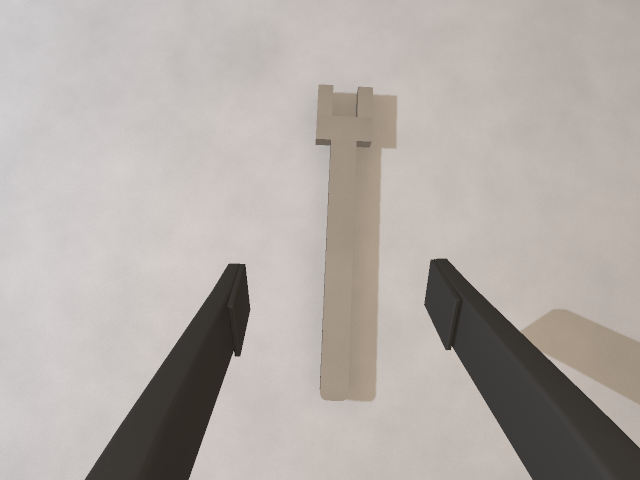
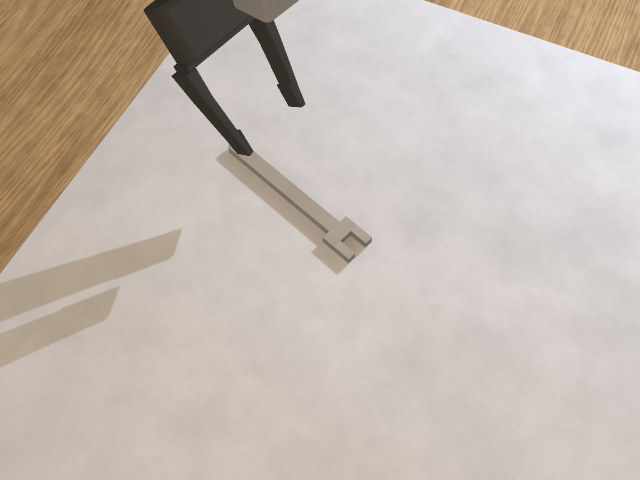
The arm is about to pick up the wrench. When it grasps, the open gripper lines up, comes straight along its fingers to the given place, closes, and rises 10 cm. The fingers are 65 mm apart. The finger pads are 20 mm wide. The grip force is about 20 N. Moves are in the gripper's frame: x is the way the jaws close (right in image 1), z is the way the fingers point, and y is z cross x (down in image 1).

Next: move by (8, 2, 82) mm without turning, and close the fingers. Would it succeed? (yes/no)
yes
